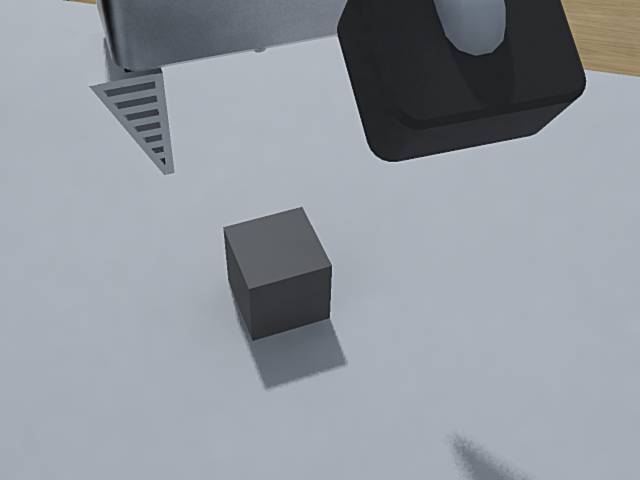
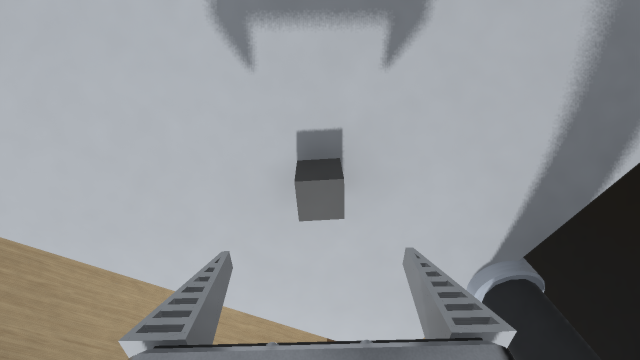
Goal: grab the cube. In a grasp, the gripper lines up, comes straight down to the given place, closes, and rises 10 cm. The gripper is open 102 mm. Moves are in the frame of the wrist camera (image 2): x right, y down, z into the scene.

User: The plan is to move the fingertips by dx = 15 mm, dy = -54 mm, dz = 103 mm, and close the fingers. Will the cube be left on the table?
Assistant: No

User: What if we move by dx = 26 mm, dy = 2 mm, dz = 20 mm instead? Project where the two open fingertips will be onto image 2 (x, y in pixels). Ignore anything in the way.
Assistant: (280, 253) and (433, 249)

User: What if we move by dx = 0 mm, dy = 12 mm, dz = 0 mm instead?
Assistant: (231, 280) and (404, 276)

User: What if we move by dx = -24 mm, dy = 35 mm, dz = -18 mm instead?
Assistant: (173, 336) and (368, 332)

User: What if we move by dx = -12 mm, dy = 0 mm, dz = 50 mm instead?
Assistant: (236, 240) and (368, 237)
